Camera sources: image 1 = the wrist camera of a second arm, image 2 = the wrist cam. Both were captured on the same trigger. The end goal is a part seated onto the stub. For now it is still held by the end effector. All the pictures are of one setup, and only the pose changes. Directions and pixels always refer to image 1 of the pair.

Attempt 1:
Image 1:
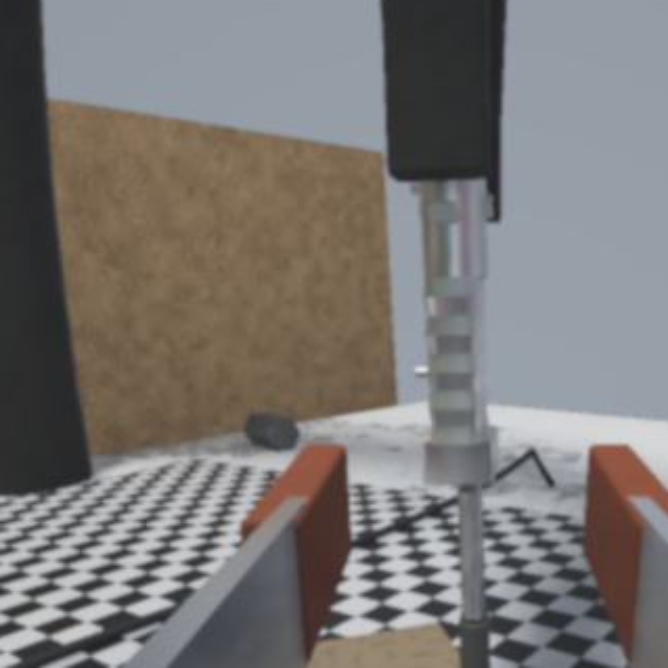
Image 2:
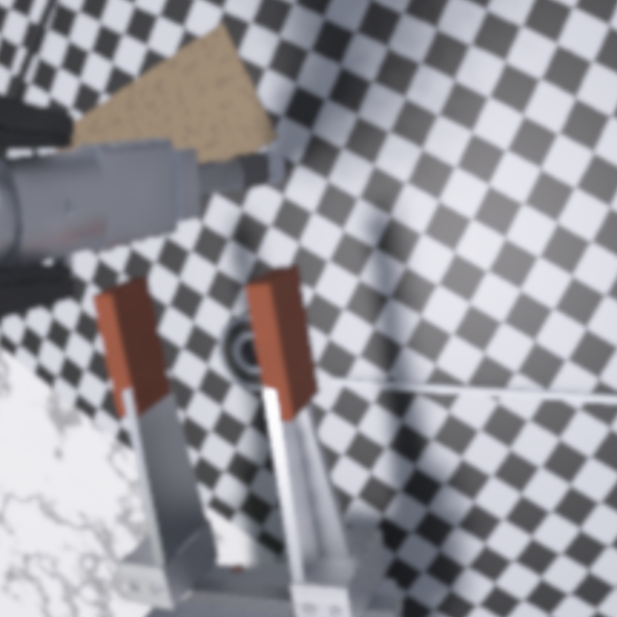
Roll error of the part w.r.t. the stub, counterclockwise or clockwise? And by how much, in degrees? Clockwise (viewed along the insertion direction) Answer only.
0.5° clockwise
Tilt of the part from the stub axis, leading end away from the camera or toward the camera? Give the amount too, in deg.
0.2° toward
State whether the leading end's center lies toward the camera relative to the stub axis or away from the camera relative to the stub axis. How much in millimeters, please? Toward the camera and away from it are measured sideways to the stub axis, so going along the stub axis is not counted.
0.2 mm away
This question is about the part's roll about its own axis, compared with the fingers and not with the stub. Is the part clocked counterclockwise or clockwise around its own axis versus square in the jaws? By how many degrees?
0.1° clockwise

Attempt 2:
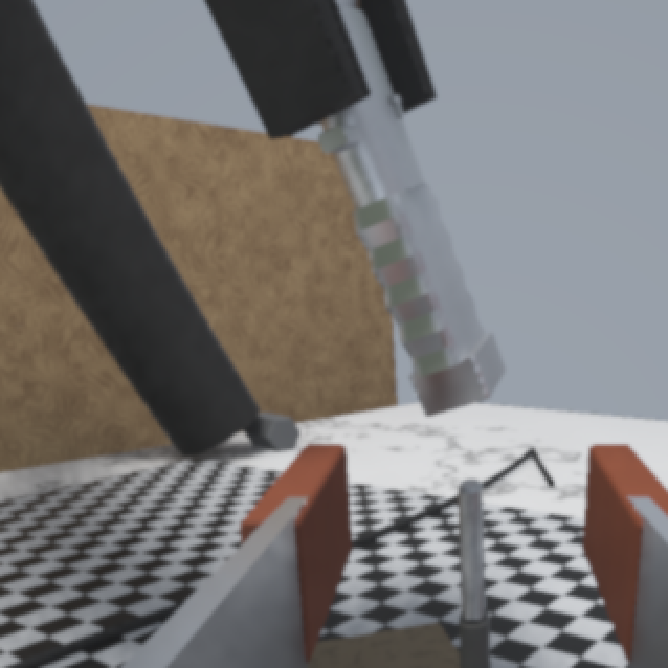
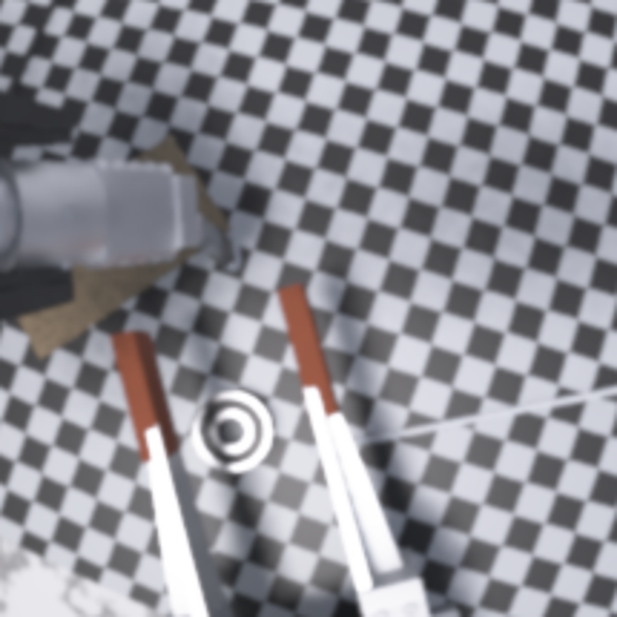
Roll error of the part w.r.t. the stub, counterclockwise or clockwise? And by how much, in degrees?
9.3° clockwise
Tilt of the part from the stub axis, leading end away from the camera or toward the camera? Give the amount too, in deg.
6.8° away
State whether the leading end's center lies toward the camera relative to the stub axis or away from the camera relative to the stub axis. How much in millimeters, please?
0.0 mm
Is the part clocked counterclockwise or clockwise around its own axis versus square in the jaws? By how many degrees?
3.9° counterclockwise

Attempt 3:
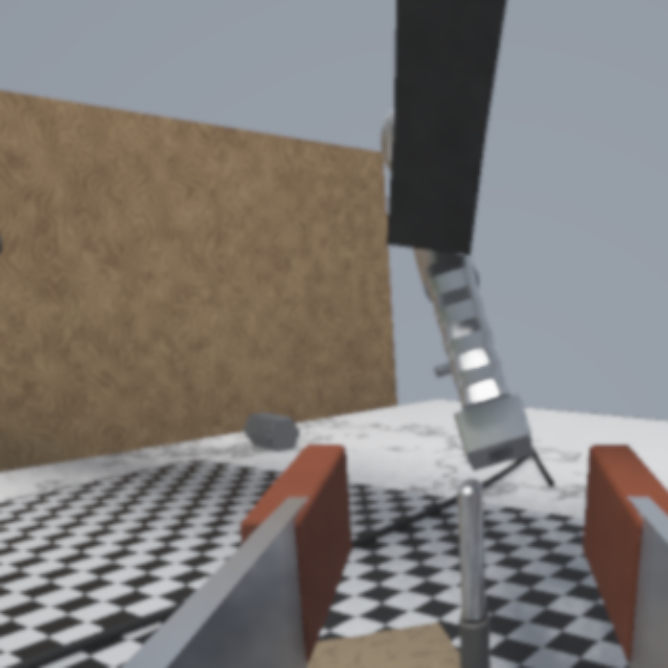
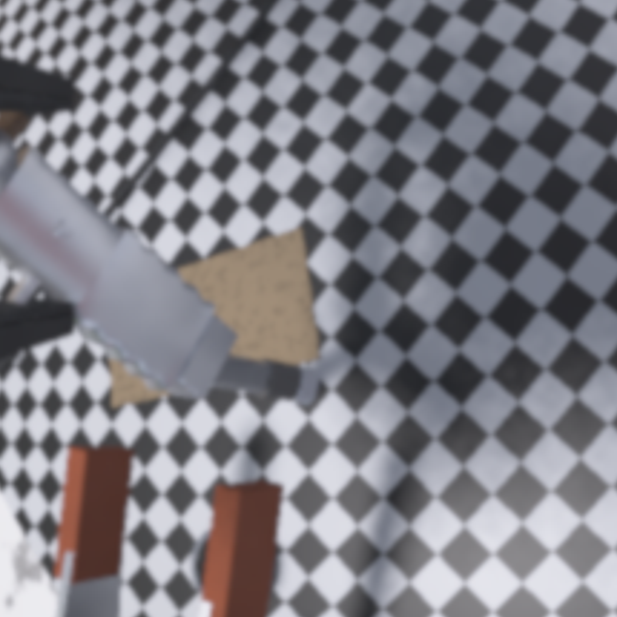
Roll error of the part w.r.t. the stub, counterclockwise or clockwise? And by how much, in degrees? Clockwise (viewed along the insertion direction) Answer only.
3.2° counterclockwise
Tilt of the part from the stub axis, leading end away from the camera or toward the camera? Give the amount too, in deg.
25.1° toward
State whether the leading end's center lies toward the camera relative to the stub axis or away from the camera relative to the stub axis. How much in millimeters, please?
0.3 mm away
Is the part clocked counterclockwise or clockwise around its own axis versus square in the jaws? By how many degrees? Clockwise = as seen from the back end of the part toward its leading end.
6.8° counterclockwise

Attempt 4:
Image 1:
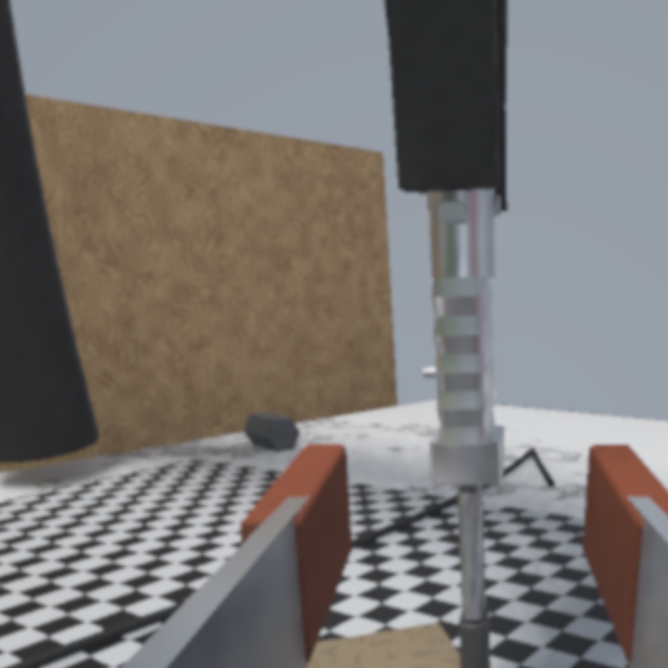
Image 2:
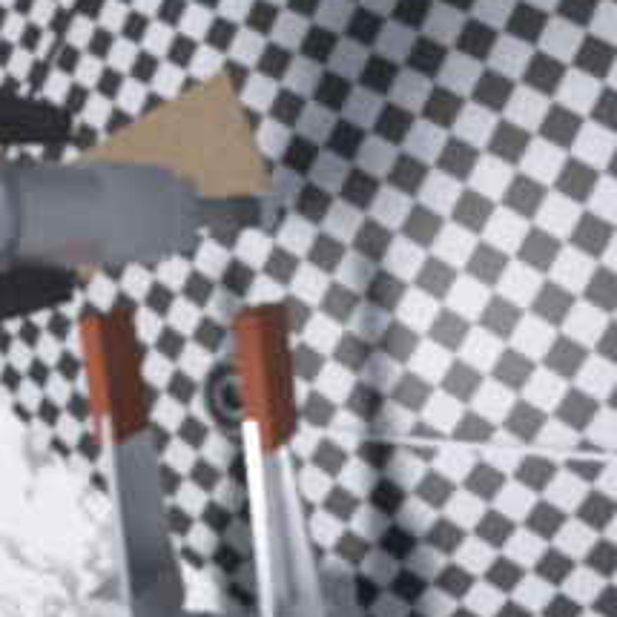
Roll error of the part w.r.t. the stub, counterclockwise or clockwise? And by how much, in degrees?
0.0°
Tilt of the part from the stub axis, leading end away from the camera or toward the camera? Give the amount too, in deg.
0.0°
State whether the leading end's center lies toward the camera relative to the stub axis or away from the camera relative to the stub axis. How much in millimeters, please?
0.0 mm
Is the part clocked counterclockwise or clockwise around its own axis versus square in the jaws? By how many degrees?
0.0°

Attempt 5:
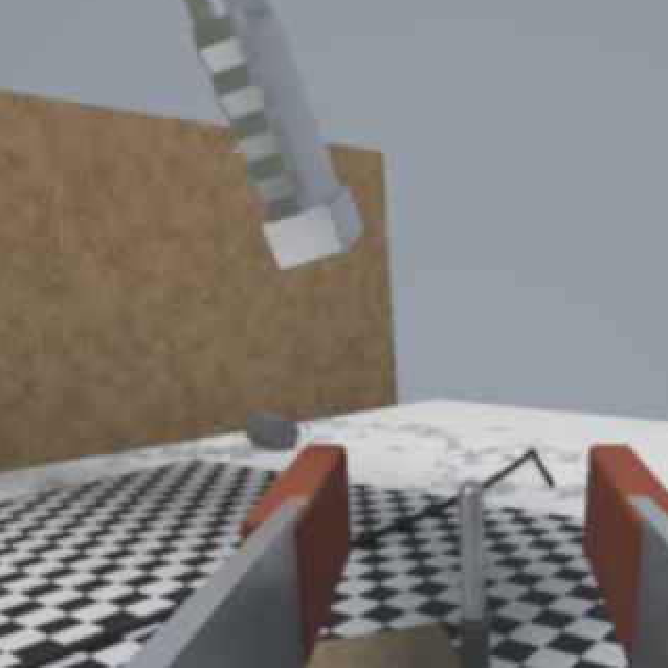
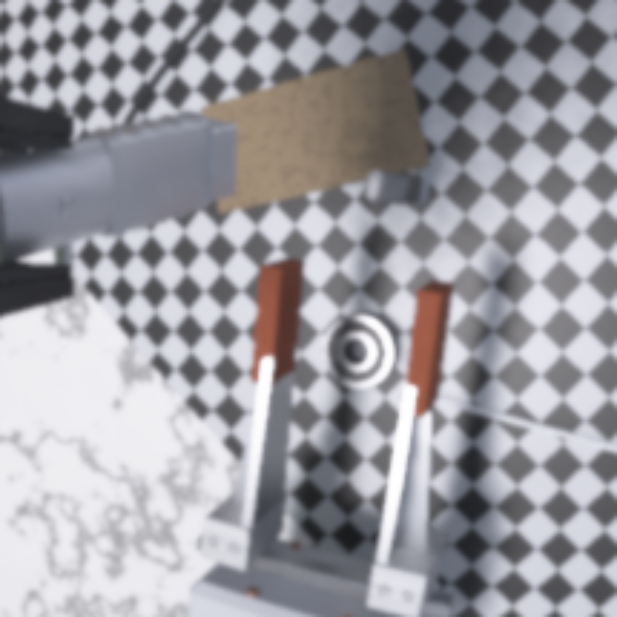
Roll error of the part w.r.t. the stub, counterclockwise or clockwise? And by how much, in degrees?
0.2° counterclockwise
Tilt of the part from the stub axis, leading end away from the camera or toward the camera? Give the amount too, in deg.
13.8° away
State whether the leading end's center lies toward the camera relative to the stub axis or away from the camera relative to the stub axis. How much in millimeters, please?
6.9 mm away
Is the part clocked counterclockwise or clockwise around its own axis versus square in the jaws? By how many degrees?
14.1° clockwise
